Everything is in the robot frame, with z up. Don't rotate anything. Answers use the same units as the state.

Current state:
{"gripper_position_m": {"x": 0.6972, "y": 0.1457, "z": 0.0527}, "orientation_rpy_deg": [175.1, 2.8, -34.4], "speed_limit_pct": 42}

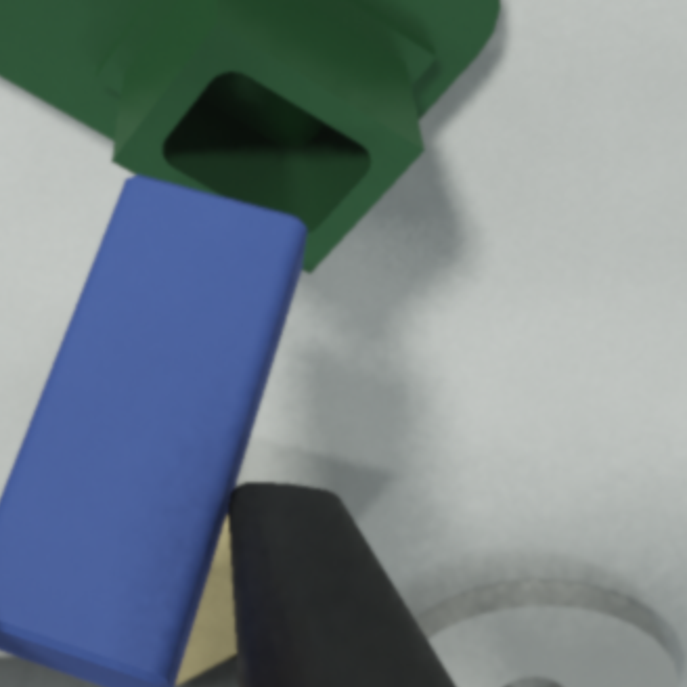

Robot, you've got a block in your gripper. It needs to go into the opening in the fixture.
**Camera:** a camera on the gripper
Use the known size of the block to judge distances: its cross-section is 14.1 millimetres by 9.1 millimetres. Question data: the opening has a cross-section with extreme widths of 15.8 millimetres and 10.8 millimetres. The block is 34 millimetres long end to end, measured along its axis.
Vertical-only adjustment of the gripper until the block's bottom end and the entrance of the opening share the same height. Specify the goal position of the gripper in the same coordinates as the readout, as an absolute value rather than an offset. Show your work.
Now at {"x": 0.6972, "y": 0.1457, "z": 0.0527}
Move by {"x": 0.0000, "y": 0.0000, "z": -0.0113}
x: 0.6972 + 0.0000 = 0.6972
y: 0.1457 + 0.0000 = 0.1457
z: 0.0527 - 0.0113 = 0.0414
=> {"x": 0.6972, "y": 0.1457, "z": 0.0414}
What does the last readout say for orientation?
[175.1, 2.8, -34.4]
